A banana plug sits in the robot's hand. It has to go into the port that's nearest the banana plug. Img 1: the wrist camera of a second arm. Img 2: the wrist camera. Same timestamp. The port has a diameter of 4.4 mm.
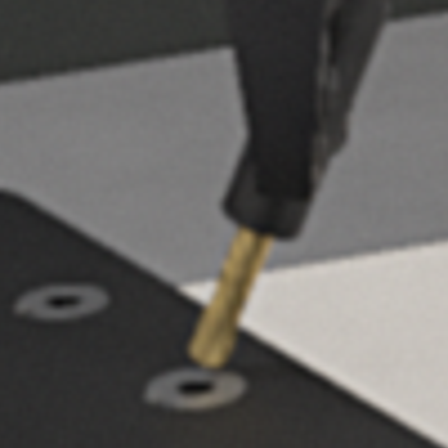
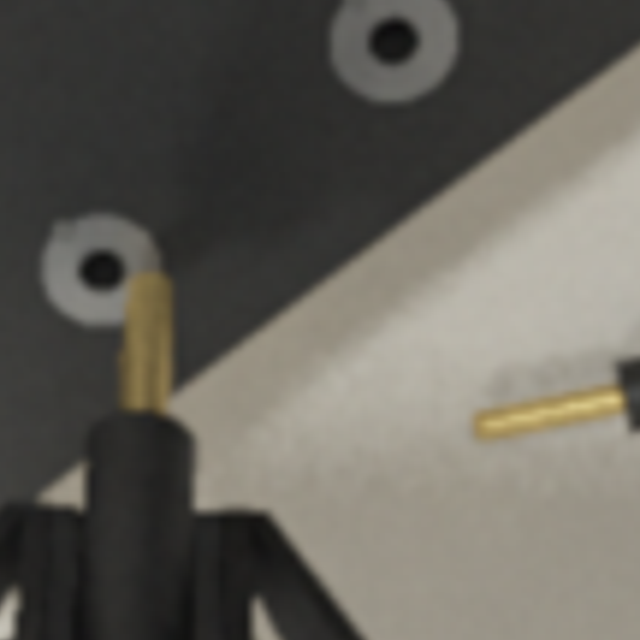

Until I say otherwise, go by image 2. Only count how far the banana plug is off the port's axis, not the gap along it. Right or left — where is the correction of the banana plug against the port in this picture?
Left
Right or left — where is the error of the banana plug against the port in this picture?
Right
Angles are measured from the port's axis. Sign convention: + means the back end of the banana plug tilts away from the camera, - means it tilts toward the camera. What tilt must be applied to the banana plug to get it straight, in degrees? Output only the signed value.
-23
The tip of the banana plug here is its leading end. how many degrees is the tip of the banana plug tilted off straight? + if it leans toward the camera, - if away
+23°
